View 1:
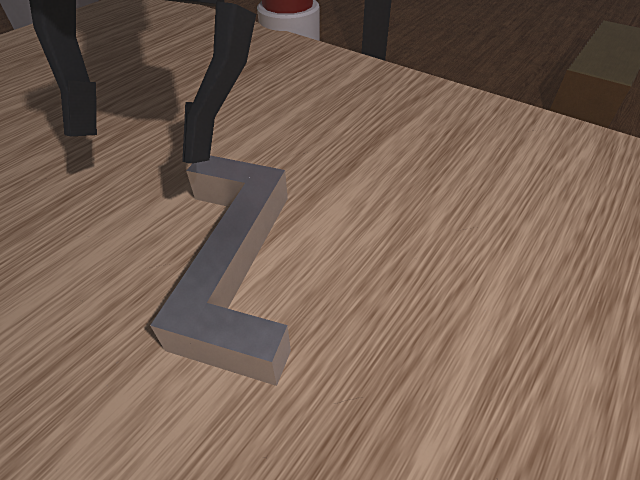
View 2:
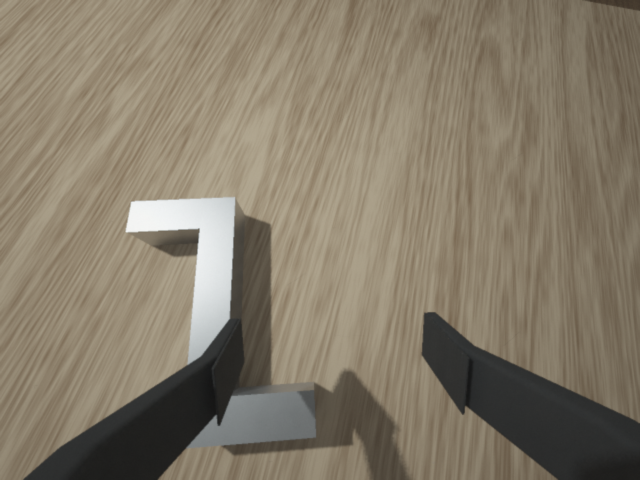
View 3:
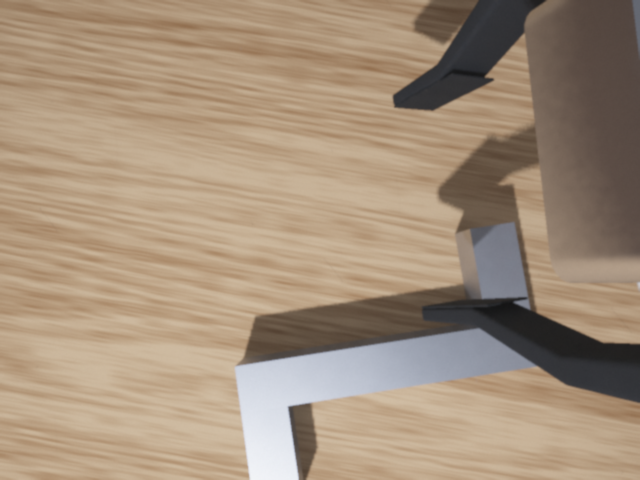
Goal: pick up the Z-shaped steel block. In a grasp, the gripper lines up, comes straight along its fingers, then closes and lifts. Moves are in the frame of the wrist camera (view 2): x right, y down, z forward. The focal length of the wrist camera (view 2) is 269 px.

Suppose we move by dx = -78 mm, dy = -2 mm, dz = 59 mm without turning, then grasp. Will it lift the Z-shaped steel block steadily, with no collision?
Yes

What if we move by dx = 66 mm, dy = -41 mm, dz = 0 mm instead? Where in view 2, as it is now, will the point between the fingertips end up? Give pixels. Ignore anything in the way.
(467, 254)

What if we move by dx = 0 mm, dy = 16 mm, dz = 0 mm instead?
(333, 368)
